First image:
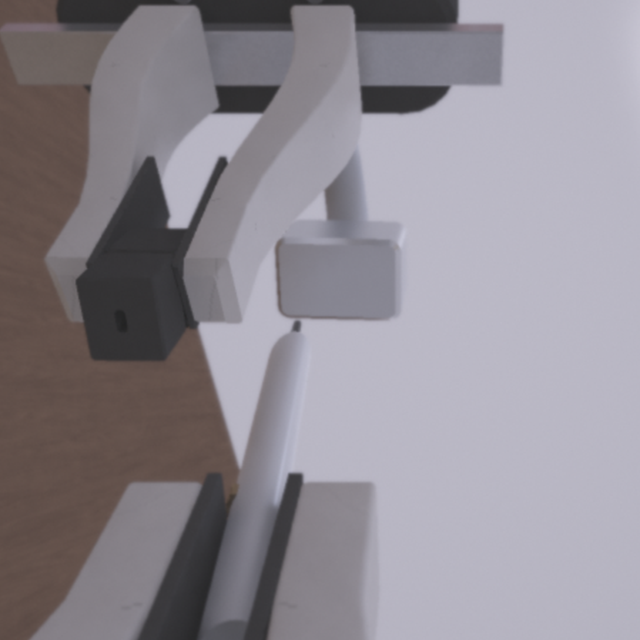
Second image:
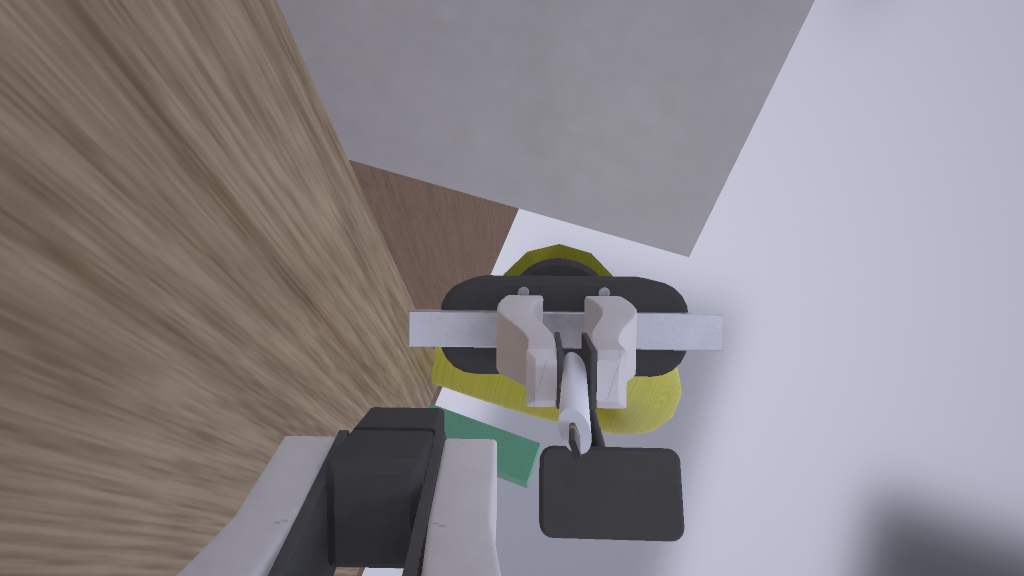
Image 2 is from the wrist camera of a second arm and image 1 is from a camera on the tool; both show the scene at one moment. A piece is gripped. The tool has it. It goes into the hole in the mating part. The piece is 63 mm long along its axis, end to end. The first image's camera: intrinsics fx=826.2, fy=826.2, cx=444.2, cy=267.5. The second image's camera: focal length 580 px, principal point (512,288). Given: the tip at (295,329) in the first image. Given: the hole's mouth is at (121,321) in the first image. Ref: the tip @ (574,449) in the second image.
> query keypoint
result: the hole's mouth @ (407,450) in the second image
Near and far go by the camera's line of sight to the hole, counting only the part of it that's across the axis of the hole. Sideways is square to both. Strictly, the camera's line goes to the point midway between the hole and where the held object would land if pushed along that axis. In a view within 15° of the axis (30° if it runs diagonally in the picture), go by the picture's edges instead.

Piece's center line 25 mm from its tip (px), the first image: (277,418)
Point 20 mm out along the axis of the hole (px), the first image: (66,386)
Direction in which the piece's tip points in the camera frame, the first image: [-0.07, -0.40, 0.91]
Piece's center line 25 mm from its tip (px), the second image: (574,407)
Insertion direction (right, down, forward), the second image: [-0.01, 0.10, -1.00]
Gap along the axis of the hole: 3.1 mm
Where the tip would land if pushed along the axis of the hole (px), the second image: (576,456)
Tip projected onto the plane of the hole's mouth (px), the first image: (299,320)
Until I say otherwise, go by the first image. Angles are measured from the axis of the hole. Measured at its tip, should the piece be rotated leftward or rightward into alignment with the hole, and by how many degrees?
Rightward, 5°
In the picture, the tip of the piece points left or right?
left
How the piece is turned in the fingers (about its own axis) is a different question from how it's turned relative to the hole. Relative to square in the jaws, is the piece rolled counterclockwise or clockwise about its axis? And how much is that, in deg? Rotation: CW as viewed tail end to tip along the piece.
Clockwise, 21°
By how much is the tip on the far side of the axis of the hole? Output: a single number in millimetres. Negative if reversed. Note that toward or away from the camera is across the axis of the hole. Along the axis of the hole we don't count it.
-16.7
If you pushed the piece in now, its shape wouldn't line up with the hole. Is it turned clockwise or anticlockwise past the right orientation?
It's turned clockwise past it.
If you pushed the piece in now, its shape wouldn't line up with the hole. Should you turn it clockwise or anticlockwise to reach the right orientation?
Turn it anticlockwise.
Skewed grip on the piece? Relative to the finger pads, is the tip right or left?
Left
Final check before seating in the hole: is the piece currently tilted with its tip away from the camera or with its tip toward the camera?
It is tilted with its tip 3° away from the camera.
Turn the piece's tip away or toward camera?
toward
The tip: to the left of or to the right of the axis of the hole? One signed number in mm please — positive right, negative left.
+23.9
